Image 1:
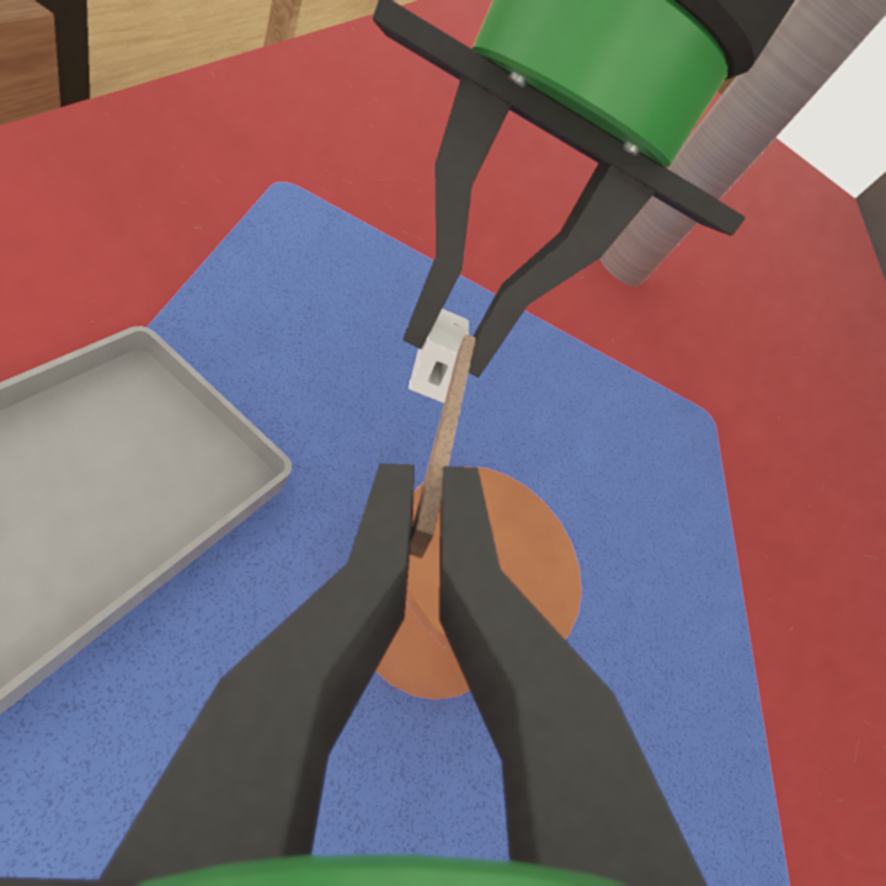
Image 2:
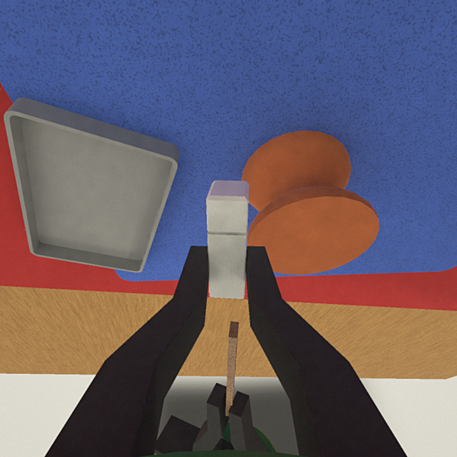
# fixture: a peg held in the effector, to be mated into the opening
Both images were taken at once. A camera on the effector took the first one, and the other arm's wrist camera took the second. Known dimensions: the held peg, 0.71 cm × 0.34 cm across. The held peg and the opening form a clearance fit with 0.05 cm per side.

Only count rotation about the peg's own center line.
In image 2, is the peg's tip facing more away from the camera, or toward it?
Toward
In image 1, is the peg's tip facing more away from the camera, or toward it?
Away
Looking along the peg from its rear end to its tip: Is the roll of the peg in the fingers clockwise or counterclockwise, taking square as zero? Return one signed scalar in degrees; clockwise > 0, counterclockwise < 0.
16
